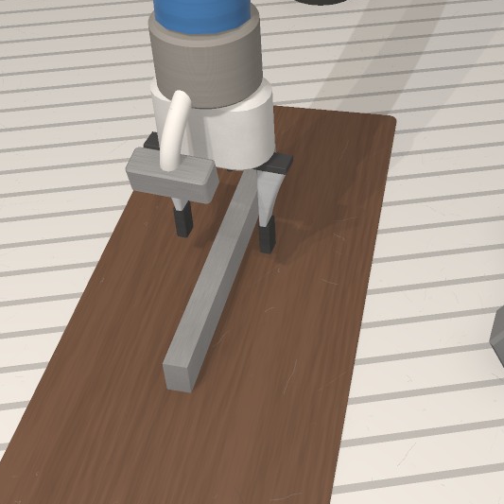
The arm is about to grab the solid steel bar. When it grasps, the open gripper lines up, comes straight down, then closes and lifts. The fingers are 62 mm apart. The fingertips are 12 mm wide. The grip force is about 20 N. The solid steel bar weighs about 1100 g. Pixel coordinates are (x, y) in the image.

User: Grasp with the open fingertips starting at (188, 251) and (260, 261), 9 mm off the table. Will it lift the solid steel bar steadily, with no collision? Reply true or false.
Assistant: true
